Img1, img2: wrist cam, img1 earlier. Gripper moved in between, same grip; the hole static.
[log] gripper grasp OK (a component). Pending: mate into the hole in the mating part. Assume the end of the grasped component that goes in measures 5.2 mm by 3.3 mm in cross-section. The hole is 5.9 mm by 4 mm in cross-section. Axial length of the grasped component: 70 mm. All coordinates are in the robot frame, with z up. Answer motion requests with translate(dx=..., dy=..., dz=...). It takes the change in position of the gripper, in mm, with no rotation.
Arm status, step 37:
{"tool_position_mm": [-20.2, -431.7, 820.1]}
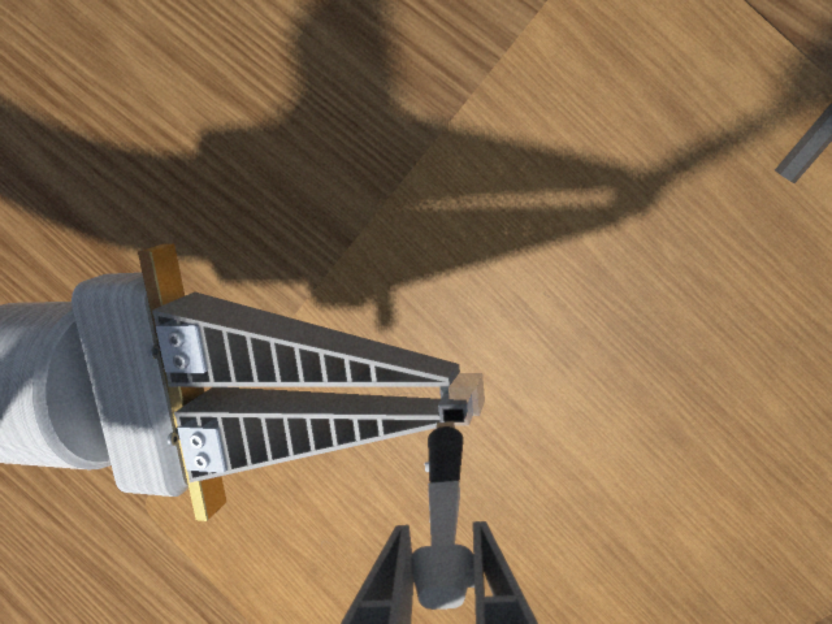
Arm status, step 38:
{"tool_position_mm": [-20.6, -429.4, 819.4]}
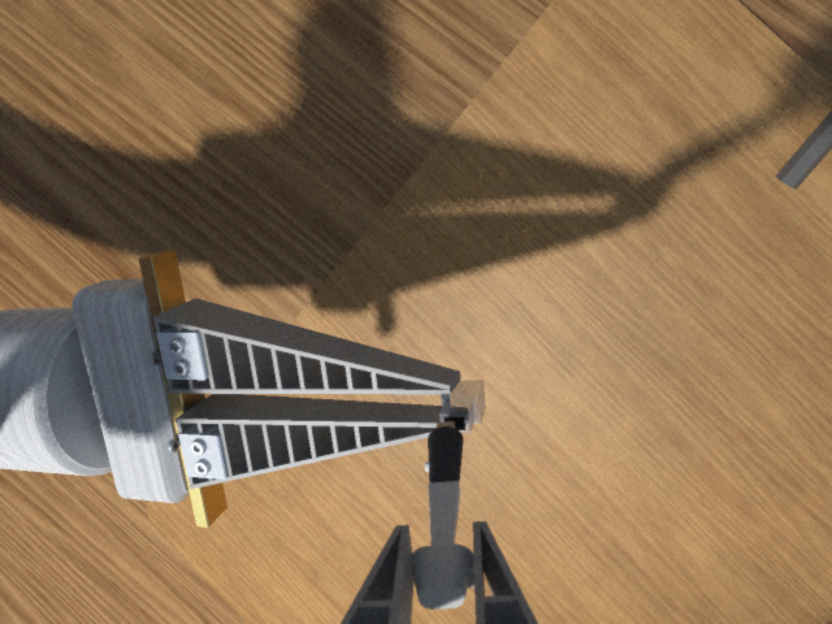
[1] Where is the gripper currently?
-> [-20.6, -429.4, 819.4]

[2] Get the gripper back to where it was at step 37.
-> translate(dx=0.4, dy=-2.3, dz=0.7)
